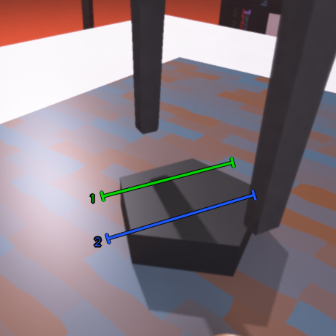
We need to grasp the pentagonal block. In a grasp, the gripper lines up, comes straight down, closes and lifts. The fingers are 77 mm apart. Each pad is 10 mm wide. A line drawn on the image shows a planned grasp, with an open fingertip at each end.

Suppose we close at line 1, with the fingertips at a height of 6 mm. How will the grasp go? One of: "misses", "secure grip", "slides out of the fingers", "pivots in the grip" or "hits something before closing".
slides out of the fingers
